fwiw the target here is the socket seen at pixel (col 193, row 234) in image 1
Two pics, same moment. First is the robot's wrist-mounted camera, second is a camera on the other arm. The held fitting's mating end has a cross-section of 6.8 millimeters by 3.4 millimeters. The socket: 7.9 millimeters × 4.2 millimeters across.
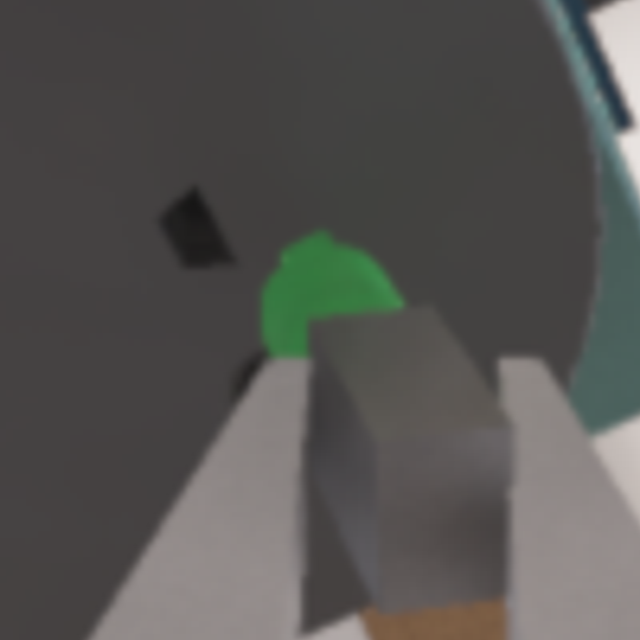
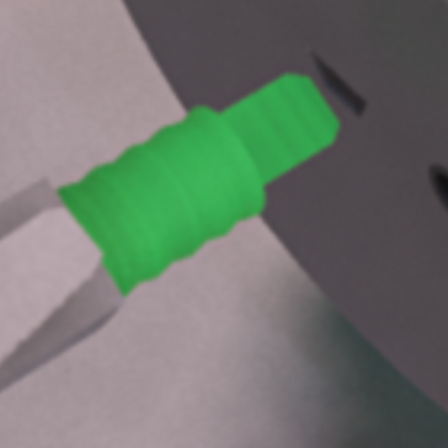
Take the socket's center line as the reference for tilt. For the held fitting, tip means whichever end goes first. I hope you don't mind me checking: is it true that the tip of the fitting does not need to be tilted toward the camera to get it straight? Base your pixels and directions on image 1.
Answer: No

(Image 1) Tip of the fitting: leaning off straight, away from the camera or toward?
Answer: Away

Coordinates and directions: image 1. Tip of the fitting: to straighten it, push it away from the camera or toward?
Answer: Toward

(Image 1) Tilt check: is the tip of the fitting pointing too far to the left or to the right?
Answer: left

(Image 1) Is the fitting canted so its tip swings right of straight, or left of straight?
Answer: Left

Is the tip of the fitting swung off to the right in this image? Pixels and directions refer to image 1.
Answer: No.

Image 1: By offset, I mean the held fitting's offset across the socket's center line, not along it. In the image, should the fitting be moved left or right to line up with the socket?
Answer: Left

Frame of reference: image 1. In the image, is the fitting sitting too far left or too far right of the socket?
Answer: Right

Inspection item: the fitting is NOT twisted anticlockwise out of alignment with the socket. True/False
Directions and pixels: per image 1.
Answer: True

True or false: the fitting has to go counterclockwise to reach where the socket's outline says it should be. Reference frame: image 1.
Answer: True.

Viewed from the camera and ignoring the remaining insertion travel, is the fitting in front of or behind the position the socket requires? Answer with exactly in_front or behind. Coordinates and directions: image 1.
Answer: behind

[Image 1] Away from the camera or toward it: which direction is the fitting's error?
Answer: Away from the camera.

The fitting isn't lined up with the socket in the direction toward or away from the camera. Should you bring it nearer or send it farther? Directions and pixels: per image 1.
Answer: Nearer
